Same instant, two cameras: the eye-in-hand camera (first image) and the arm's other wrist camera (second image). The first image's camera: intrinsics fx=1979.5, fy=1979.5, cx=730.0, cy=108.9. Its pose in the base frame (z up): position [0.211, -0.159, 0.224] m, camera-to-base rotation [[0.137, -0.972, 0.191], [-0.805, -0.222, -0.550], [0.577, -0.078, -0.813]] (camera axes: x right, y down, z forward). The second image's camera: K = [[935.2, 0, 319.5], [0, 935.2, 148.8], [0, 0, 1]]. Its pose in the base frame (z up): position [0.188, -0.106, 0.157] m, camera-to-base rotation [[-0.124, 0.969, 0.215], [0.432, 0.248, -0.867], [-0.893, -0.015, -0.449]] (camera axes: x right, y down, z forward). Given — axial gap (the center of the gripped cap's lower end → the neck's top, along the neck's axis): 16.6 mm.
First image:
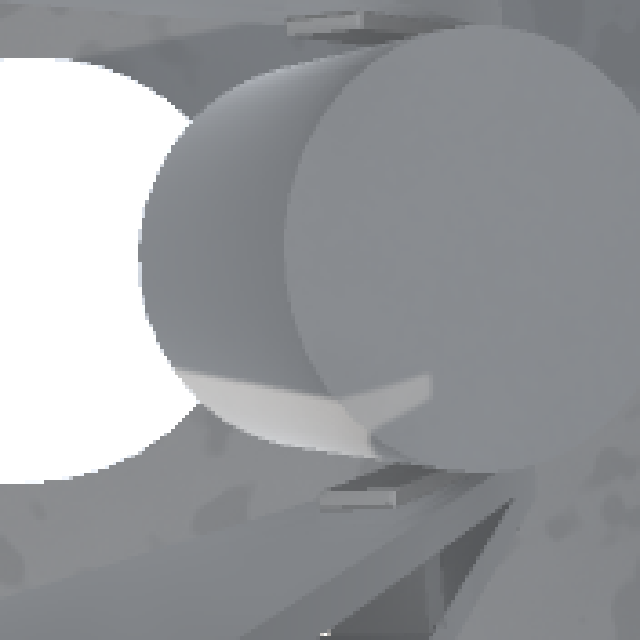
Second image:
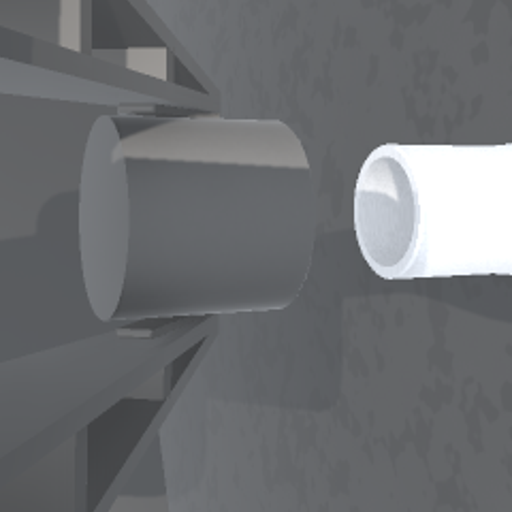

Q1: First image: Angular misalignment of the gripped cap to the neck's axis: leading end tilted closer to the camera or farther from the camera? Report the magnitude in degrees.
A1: 0°
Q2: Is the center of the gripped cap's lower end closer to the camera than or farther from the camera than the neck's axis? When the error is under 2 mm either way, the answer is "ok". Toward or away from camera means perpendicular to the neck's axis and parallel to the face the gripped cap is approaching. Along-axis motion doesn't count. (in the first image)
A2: ok
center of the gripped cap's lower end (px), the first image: [325, 254]
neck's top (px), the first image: [235, 259]
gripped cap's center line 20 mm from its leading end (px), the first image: [477, 247]
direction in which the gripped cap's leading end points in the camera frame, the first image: [-0.58, 0.08, 0.81]
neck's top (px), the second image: [385, 211]
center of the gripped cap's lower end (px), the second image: [274, 214]
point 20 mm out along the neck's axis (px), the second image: [247, 213]
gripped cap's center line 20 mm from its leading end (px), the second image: [118, 216]
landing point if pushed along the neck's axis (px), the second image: [387, 212]
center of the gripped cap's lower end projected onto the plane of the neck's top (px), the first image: [227, 259]
